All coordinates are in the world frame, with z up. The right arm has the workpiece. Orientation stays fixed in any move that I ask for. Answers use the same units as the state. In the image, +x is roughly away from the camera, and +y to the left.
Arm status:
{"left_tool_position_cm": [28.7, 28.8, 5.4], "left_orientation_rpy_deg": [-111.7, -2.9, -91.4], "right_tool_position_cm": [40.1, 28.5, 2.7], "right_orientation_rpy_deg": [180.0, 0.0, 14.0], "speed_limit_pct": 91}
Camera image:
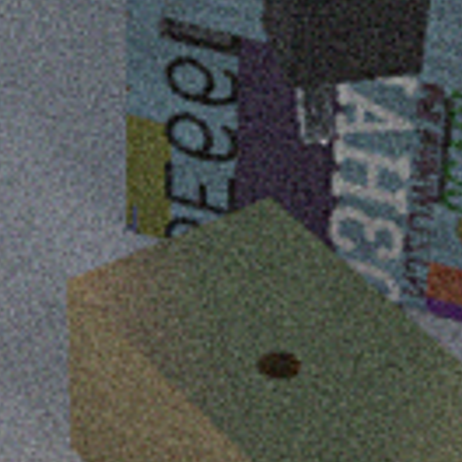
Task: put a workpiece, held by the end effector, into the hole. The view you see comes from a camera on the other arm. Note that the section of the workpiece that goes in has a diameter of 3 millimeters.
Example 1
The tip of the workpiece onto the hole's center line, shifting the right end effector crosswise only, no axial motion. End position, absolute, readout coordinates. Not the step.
[40.0, 28.7, 2.7]
